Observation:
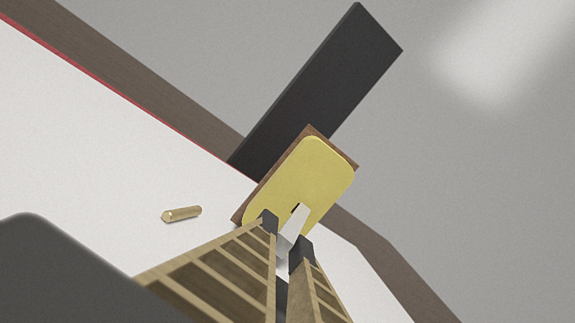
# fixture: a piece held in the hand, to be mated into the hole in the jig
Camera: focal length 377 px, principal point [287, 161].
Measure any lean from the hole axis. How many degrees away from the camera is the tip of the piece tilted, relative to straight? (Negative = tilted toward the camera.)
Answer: 7°
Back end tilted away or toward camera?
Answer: toward
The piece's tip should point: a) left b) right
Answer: a
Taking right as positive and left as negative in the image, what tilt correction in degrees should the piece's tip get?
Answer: -7°
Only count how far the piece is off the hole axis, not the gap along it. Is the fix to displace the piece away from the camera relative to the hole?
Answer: Yes
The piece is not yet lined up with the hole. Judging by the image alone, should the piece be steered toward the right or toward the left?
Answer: Toward the left
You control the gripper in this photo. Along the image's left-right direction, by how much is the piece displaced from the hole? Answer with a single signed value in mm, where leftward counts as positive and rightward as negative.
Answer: -1.9 mm
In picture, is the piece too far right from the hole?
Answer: Yes
